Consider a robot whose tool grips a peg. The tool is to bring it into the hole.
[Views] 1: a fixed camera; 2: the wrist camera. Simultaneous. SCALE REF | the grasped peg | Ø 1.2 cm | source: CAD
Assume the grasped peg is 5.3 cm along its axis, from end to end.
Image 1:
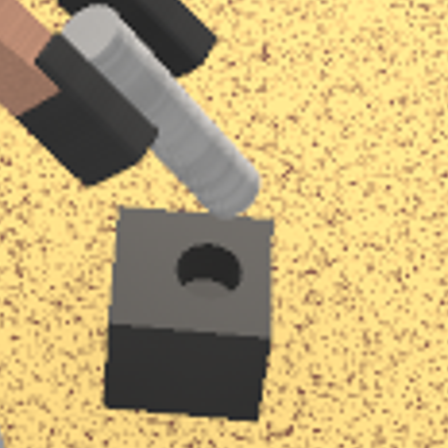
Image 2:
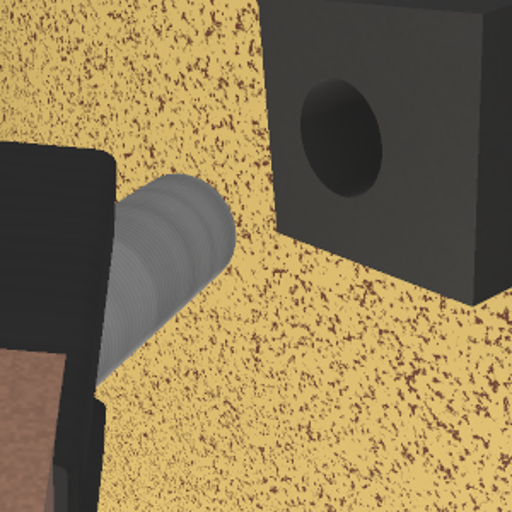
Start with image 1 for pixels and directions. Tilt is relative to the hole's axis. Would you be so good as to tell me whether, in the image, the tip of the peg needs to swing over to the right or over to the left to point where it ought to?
It needs to swing 32° over to the left.
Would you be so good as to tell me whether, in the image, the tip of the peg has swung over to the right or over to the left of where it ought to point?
It has swung 32° over to the right.
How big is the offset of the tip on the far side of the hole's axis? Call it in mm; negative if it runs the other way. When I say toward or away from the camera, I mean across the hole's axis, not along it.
+4.8
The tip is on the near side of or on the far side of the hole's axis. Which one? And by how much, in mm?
far side, 4.8 mm
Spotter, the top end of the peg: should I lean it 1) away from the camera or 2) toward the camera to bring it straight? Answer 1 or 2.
1
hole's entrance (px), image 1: [209, 270]
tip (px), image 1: [232, 190]
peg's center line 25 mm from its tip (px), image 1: [168, 120]
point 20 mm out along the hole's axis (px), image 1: [217, 206]
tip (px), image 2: [182, 230]
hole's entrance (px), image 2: [339, 139]
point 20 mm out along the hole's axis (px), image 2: [188, 195]
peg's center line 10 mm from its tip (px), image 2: [140, 262]
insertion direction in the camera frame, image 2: [0.83, -0.39, 0.39]
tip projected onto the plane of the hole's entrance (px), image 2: [324, 175]
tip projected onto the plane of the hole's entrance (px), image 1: [224, 252]
